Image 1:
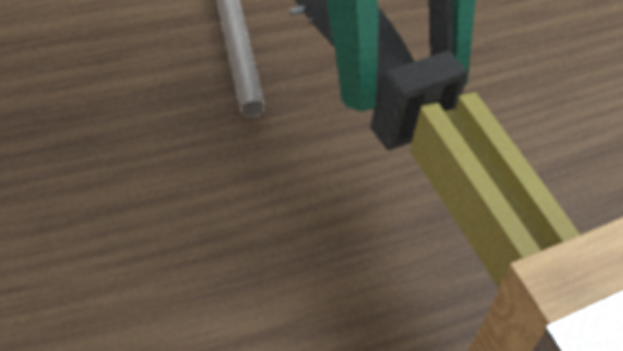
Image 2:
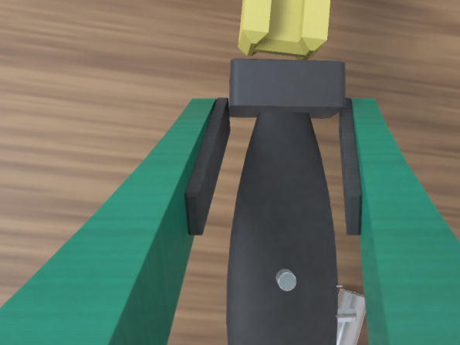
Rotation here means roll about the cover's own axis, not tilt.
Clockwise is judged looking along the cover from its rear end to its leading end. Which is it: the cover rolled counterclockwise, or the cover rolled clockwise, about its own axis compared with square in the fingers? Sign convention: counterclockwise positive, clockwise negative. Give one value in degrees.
-8
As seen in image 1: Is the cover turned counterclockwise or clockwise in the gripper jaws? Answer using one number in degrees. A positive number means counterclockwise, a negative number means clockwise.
+8
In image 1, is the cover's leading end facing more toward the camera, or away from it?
toward
